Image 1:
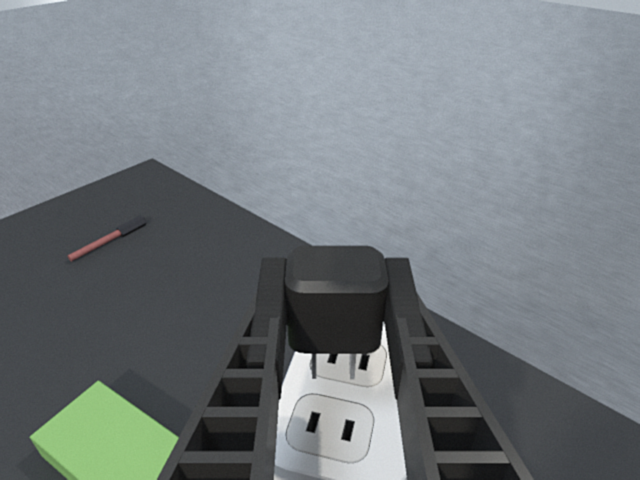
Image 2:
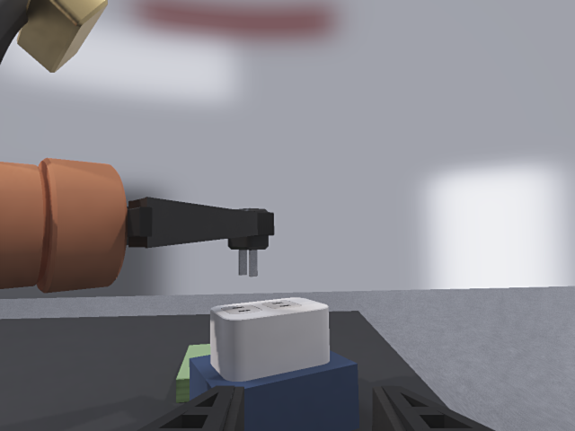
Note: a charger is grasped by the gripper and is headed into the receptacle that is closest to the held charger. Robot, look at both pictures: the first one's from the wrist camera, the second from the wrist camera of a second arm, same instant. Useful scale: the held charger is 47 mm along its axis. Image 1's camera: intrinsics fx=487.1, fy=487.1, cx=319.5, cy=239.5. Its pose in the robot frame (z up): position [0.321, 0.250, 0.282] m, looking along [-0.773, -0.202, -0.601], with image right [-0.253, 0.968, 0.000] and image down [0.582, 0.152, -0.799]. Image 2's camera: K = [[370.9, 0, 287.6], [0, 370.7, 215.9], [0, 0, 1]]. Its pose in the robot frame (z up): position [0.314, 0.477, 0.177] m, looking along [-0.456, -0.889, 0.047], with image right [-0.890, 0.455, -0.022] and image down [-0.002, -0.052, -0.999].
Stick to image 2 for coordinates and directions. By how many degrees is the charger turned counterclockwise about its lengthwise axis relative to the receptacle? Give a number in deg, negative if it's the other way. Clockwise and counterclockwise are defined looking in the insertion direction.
14.6
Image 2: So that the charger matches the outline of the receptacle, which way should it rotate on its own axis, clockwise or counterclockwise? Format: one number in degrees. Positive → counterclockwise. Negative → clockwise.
-14.6
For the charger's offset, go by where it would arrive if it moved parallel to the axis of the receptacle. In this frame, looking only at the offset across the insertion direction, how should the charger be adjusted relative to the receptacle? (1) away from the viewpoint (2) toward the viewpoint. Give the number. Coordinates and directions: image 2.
2
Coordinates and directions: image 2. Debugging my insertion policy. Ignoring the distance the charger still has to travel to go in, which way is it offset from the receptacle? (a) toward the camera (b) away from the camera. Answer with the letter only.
b
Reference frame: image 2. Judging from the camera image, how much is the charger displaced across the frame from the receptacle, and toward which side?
5.2 mm toward the right
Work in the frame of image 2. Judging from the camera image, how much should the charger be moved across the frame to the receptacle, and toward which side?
5.2 mm toward the left
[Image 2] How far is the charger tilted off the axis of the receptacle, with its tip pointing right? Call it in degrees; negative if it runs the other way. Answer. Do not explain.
-1.0
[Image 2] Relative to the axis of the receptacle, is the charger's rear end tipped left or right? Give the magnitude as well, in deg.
Right, 1.0 degrees
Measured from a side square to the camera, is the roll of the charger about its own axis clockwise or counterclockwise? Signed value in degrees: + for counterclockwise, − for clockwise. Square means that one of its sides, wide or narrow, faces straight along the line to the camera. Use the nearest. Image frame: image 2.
35.5
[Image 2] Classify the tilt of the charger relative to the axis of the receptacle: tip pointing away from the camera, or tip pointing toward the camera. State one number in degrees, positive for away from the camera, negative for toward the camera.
-0.4
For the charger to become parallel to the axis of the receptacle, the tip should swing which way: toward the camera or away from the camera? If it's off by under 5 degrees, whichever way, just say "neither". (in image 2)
neither
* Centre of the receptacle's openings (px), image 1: [330, 426]
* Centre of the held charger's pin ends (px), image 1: [332, 372]
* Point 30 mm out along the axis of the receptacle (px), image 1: [331, 372]
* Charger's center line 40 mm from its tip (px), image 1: [335, 282]
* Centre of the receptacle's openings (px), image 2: [241, 309]
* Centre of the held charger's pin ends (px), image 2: [248, 275]
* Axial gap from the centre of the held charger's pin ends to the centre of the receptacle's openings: 22.6 mm
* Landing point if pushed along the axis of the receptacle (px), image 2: [248, 308]
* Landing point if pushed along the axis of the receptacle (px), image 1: [331, 411]
